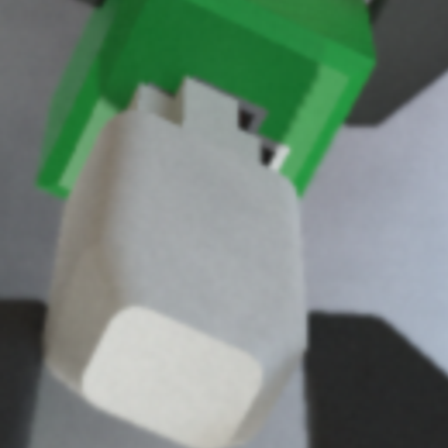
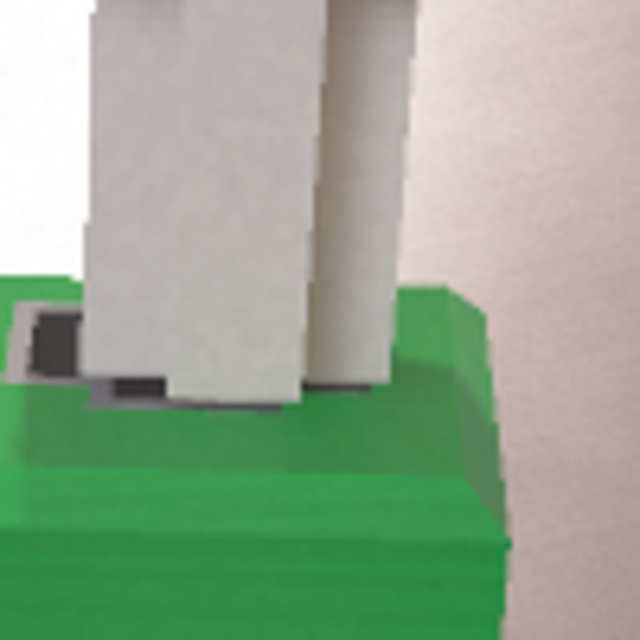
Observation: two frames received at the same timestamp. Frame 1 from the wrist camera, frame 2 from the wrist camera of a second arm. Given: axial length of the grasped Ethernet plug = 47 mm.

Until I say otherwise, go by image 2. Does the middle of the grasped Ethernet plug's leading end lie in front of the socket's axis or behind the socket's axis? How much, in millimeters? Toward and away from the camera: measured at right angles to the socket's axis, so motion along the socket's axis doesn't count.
0.9 mm in front
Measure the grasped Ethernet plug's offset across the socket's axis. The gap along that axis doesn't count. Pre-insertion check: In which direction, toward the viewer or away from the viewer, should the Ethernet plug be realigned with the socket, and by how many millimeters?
Away from the viewer, 0.9 mm
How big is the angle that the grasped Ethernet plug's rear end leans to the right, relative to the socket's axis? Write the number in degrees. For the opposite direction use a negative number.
+0.3
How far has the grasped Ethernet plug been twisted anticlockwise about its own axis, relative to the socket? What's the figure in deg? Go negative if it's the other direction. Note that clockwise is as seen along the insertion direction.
+0.1
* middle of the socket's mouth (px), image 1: x=197, y=159
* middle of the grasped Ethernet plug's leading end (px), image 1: x=183, y=142
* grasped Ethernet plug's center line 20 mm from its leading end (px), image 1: x=179, y=230
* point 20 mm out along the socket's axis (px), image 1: x=195, y=249
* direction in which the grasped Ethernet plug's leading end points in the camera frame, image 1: [0.07, -0.55, 0.83]
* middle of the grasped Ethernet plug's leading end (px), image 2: x=234, y=351
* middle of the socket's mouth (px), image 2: x=188, y=347
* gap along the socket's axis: 0.2 mm
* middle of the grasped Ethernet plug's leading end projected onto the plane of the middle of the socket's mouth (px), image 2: x=234, y=356
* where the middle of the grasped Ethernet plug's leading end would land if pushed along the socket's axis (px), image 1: x=183, y=141
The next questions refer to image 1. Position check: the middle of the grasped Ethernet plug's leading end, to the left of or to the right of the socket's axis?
left
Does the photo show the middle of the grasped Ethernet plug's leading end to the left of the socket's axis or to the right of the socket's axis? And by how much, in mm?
1.3 mm left
